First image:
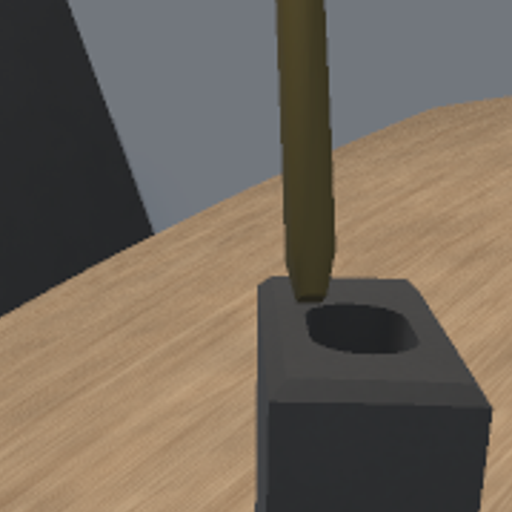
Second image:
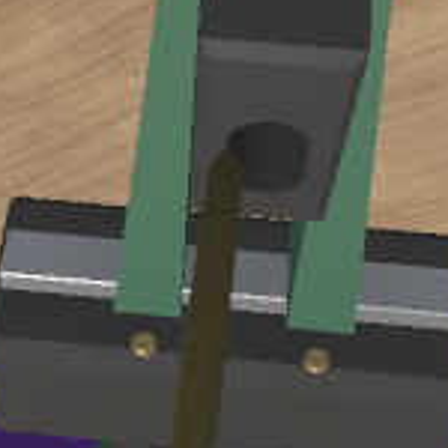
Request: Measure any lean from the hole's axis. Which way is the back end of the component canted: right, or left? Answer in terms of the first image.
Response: It's canted left.
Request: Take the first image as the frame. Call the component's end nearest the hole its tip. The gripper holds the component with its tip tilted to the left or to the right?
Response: The tip is tilted to the right.
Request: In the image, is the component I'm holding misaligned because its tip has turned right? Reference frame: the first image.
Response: Yes
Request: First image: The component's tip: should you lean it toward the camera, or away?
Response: away
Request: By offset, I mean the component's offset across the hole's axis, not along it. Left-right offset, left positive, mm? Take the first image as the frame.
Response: 5 mm
